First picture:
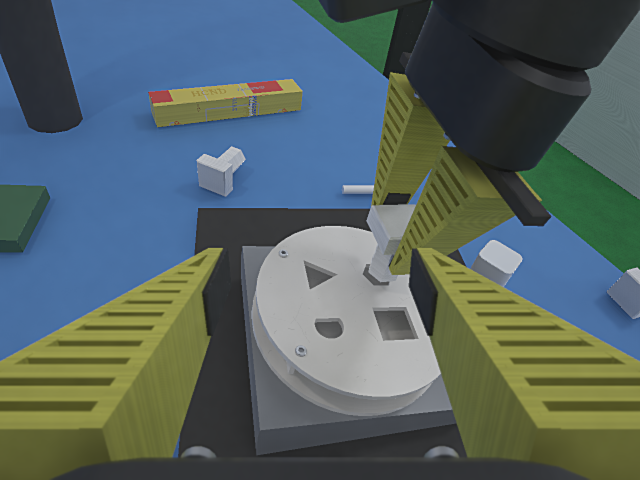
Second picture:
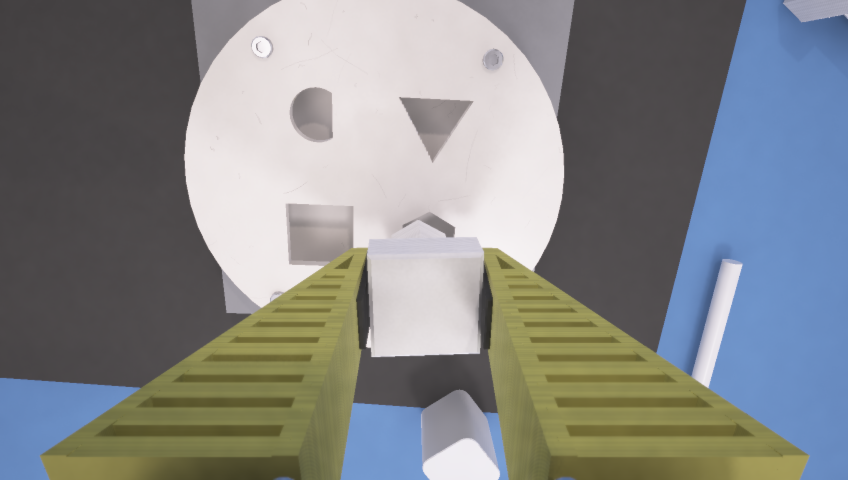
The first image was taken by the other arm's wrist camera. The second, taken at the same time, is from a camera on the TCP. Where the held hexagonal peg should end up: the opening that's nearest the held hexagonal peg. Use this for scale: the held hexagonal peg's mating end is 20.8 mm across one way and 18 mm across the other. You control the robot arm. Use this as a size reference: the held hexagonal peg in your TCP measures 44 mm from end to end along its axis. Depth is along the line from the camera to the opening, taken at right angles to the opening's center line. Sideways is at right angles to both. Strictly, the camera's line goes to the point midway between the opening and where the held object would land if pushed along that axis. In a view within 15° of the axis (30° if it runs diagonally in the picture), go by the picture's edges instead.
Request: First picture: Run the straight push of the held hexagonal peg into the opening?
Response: No. Tilt the held hexagonal peg's back end 3.6° to the right, pivoting on its leading end. Twist it 3.0° clockwise, as seen from its back end. Shift the held hexagonal peg 2.2 mm to the left and 2.7 mm further from the camera. Then push it straight in.
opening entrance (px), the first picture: (377, 274)
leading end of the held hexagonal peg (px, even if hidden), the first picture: (382, 271)
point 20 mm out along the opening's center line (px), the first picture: (387, 253)
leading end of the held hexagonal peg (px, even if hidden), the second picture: (418, 248)
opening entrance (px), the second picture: (428, 240)
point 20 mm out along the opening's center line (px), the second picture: (429, 264)
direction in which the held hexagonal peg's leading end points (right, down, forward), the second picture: [-0.06, -0.33, 0.94]
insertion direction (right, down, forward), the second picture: [-0.02, -0.38, 0.93]
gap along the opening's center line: 7.2 mm
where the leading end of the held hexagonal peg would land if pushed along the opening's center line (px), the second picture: (418, 240)
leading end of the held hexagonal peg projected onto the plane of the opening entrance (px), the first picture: (379, 278)
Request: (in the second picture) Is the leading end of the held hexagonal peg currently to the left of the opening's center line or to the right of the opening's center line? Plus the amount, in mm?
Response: left, 3.5 mm
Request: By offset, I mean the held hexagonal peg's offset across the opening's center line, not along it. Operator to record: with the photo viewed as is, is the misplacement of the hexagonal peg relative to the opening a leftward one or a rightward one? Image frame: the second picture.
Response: Leftward
